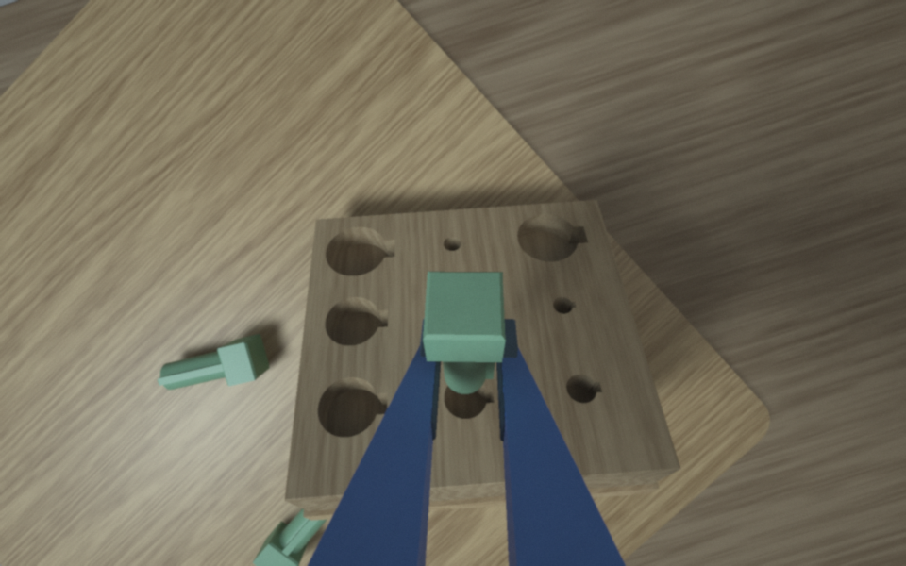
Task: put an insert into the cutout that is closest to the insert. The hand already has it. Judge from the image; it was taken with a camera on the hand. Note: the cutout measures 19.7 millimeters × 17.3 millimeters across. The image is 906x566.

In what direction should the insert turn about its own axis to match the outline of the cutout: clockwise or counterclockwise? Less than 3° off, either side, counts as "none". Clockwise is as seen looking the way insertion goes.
Counterclockwise

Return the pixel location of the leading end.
(465, 374)

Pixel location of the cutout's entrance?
(465, 397)

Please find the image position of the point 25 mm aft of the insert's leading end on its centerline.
(464, 345)

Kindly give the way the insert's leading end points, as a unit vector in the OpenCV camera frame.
[0.02, 0.54, 0.84]

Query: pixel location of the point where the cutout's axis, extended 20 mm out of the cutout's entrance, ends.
(465, 379)

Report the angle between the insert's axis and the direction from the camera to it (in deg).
21

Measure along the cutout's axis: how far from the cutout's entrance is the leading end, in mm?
21.4 mm

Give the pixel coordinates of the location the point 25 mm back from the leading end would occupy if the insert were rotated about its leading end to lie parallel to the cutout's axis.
(464, 345)

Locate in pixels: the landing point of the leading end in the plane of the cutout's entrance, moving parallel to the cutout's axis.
(465, 394)
